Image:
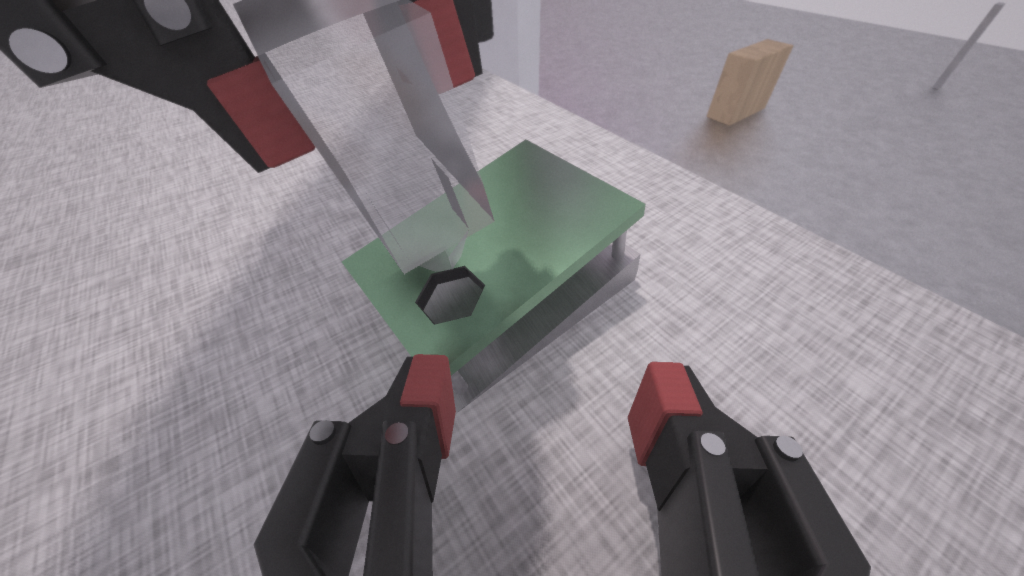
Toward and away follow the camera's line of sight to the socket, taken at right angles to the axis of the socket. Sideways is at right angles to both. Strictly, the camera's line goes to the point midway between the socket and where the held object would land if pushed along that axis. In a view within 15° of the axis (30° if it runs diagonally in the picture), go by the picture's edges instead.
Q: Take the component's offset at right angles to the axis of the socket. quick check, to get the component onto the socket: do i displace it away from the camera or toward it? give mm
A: toward the camera, 6.5 mm

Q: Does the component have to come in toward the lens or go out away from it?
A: in

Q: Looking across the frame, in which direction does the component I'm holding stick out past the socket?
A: To the right.

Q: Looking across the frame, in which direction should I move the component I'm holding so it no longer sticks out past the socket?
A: To the left.

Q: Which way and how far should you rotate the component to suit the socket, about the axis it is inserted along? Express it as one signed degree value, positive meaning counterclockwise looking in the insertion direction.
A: +8°

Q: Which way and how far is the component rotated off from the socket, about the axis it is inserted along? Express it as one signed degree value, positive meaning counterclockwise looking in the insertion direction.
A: -8°
